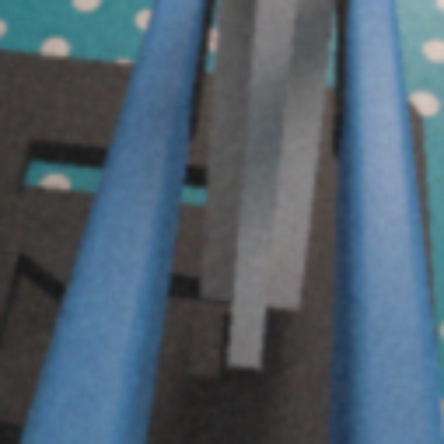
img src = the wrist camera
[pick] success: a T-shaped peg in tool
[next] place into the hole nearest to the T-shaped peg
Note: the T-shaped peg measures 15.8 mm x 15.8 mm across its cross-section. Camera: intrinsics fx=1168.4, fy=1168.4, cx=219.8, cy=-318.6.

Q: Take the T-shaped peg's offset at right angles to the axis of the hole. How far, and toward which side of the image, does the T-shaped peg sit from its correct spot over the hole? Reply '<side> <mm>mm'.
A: right 6mm
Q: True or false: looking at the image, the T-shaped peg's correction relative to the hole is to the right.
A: False
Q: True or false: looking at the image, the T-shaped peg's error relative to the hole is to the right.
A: True
